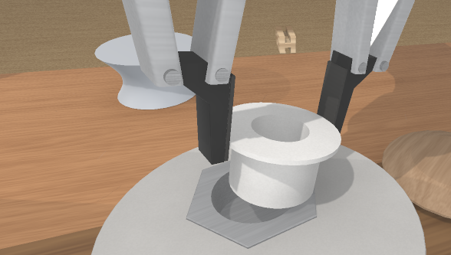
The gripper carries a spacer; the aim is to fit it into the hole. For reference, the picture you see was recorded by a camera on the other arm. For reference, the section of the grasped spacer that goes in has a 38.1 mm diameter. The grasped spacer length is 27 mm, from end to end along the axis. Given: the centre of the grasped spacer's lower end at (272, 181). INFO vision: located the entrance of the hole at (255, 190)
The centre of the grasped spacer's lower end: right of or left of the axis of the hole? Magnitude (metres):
0.0078 m right
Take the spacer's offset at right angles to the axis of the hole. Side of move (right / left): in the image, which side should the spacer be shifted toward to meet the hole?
Left
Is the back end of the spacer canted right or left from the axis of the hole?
Right
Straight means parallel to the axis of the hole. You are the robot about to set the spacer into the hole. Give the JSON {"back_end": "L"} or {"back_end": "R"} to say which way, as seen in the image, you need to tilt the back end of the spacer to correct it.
{"back_end": "L"}
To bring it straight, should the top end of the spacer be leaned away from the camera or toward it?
Lean it 5 degrees toward the camera.
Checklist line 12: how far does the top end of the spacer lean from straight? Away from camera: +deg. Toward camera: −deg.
5°
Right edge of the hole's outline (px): (297, 186)
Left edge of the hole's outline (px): (211, 194)
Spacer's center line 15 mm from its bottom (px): (276, 152)
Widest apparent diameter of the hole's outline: 87 px
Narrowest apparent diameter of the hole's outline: 58 px
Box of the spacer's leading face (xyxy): [228, 158, 313, 208]
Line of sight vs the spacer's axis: 55°
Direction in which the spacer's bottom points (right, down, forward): [-0.19, 0.87, 0.45]
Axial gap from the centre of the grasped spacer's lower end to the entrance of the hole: 0.0039 m
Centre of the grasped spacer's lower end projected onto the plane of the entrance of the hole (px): (272, 187)
